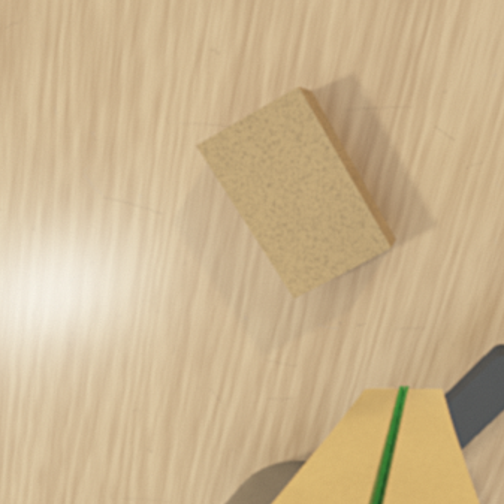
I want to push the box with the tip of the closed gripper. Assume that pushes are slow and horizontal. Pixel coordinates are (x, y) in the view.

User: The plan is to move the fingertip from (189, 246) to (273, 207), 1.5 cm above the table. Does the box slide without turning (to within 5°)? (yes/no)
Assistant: yes
